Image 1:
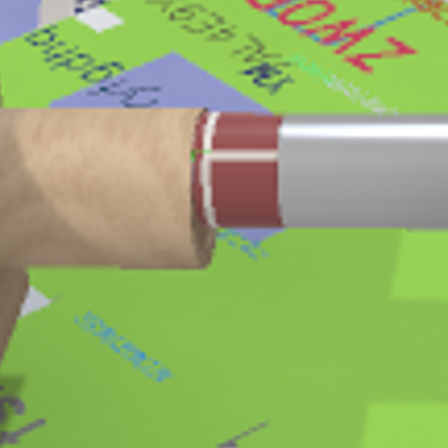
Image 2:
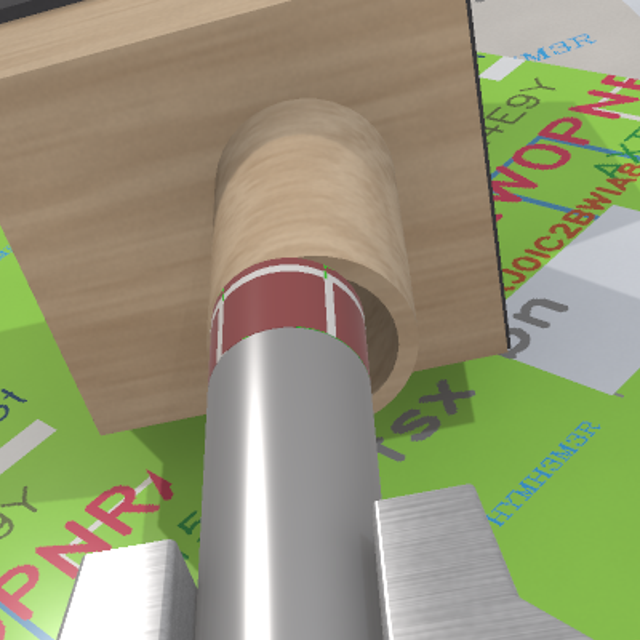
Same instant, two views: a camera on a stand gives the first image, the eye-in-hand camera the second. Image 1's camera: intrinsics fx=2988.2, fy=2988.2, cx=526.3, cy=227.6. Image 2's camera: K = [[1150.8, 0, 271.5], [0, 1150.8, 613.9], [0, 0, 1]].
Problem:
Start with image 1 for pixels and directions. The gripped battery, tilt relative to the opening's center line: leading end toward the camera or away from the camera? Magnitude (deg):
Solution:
0°
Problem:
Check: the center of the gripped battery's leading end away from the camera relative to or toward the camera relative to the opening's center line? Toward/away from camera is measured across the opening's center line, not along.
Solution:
Toward
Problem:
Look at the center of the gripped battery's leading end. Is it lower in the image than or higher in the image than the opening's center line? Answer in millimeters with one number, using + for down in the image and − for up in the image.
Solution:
-2.9
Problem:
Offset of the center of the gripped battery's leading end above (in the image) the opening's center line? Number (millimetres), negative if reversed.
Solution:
2.9
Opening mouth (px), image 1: x=205, y=188
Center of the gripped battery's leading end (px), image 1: x=201, y=170
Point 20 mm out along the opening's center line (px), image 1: x=328, y=189
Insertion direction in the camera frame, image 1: [-1.00, -0.01, 0.08]
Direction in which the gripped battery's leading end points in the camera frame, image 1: [-1.00, -0.01, 0.08]
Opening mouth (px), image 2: x=312, y=350
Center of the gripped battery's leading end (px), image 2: x=287, y=323
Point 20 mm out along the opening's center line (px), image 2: x=317, y=459
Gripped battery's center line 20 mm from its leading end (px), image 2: x=290, y=432
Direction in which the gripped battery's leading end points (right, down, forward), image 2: [0.00, -0.76, 0.65]
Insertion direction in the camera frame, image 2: [0.00, -0.76, 0.65]
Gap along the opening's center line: 0.2 mm
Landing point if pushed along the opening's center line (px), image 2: x=287, y=322
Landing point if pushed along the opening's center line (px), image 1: x=200, y=170
